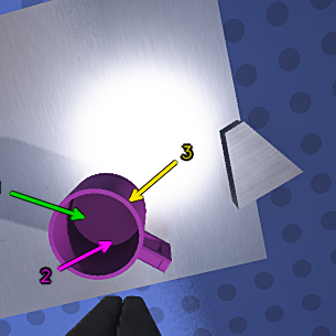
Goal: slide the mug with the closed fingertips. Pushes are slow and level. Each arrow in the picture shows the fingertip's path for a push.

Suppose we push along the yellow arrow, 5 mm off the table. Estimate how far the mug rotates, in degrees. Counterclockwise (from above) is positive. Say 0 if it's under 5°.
0
